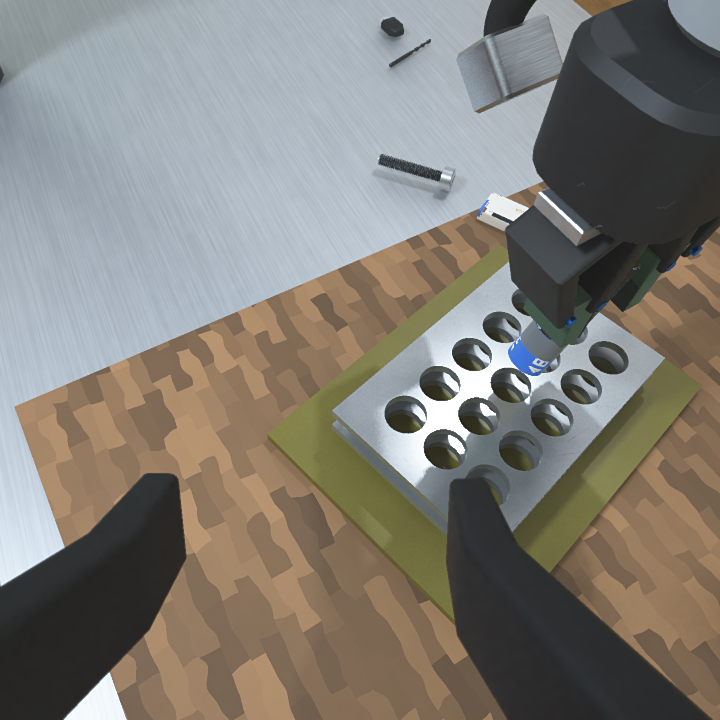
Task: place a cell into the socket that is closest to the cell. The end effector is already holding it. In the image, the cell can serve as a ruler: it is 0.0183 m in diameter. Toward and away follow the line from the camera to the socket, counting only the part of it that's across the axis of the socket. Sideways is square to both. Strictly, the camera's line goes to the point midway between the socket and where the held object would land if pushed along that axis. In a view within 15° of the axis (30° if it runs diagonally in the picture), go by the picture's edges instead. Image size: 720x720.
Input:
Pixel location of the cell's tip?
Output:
[524, 361]
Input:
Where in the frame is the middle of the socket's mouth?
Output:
[510, 384]
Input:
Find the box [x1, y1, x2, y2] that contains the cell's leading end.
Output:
[507, 346, 541, 376]
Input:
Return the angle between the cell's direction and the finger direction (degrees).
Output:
25 degrees
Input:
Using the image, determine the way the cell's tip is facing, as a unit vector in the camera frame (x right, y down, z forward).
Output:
[-0.41, 0.65, 0.64]
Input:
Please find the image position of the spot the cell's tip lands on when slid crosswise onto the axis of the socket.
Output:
[523, 359]
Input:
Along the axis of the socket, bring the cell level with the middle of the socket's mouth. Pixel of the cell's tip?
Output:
[512, 386]
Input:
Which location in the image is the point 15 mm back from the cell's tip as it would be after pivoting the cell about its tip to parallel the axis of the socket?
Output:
[533, 342]
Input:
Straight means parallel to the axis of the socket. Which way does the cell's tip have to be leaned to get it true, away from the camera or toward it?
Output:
Away
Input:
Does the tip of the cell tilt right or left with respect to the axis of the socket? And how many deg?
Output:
left, 14 degrees
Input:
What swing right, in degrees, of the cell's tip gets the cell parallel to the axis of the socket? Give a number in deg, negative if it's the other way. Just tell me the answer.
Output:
14
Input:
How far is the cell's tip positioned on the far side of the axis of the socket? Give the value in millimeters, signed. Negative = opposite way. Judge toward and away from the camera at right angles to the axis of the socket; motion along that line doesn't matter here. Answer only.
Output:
-0.6
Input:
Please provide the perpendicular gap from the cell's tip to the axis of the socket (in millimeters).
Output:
1.2 mm
